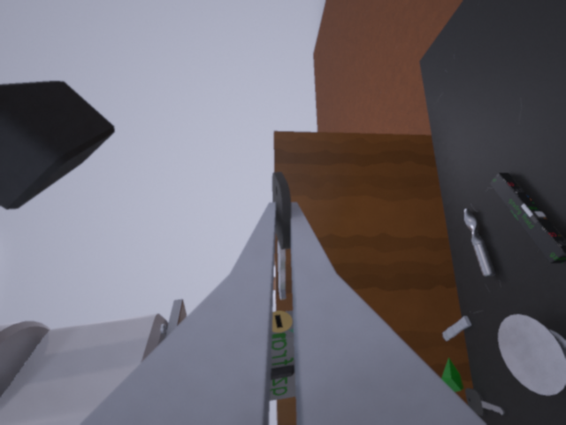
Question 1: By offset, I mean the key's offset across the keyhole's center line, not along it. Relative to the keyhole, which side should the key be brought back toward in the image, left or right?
Left
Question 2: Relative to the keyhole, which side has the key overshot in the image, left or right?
Right
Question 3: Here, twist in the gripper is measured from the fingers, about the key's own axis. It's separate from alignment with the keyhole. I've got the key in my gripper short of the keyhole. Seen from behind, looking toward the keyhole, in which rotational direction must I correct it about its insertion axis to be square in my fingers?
Clockwise
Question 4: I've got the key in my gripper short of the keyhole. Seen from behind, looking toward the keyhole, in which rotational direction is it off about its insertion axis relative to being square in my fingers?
Counter-clockwise
